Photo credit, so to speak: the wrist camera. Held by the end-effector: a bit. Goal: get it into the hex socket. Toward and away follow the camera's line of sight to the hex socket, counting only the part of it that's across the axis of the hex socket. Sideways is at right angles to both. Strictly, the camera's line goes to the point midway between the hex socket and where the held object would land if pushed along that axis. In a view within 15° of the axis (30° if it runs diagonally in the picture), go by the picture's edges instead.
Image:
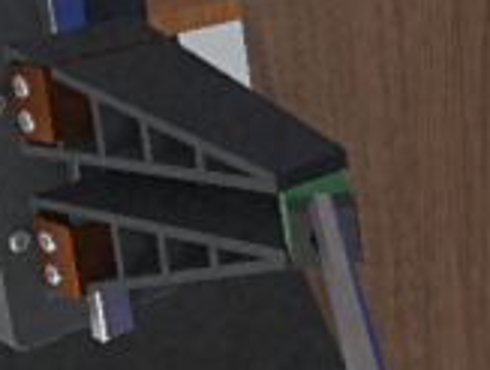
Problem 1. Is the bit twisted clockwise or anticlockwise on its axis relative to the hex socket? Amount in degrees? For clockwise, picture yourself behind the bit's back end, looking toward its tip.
Hard to tell from this view: somewhere between 9° clockwise and 20° anticlockwise. I'd look again from closer, or from another side.
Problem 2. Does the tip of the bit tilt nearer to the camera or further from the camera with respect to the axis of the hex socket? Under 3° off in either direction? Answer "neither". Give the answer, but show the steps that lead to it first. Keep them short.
If it were straight, the bit would be seen about 19° from end-on
It's seen about 29° from end-on
Its back end leans 29 - 19 = 10° further from the camera, so its tip points nearer to the camera
=> nearer
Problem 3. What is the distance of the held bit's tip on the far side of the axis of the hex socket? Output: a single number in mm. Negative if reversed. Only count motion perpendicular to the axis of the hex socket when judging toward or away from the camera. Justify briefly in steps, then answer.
Tip at [321, 203], hex socket at [325, 237]
Gap along the axis ≈ 7.1 mm
Pushed straight in, it lands at [316, 190]
Its miss has a component of 47.2 px nearer to the camera
Scale that way ≈ 5.91 px/mm
Offset = 47.2 / 5.91 = 8.0 mm
=> -8.0
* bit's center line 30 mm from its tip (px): [351, 314]
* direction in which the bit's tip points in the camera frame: [0.10, -0.37, 0.92]
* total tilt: 11°
